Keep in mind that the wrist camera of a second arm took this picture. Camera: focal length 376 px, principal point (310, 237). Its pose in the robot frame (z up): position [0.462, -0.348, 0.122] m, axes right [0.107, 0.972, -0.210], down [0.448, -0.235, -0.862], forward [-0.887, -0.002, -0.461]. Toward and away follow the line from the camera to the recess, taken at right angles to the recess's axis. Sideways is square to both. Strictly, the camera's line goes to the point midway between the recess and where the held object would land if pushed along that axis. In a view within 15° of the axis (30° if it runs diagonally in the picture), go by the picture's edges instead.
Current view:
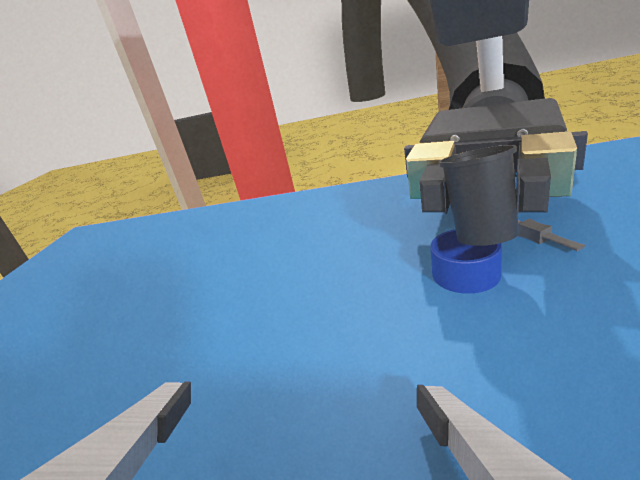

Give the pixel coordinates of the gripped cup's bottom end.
(487, 235)
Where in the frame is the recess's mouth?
(464, 244)
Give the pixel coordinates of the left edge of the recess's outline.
(434, 244)
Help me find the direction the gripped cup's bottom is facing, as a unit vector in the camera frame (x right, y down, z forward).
[0.25, 0.94, 0.24]
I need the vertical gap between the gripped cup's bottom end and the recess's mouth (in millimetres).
5.0 mm
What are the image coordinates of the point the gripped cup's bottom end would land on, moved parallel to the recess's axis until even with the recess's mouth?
(487, 244)
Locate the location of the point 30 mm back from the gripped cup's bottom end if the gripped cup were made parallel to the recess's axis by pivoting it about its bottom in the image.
(487, 176)
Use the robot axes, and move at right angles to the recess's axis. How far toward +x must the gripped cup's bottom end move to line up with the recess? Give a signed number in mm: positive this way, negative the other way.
-4.8
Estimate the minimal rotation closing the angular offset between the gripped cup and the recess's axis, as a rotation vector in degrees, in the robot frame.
[-1, 13, 0]
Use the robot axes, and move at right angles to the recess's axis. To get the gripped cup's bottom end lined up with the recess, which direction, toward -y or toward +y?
-y
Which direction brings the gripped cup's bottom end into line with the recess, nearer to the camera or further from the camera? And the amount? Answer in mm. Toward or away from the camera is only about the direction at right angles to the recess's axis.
further, 0.4 mm
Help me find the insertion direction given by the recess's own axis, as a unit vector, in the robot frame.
[0.00, 0.00, -1.00]
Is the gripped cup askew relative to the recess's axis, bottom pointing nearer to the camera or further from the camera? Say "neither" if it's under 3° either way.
nearer
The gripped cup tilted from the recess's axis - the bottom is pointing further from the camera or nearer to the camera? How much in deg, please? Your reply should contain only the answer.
nearer, 11°
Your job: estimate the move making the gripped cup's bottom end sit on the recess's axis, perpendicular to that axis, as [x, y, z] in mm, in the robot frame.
[-4.8, -8.7, 0.0]
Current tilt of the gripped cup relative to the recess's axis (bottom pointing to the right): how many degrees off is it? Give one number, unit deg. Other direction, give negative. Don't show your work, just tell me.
7
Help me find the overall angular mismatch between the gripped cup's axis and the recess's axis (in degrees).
13°
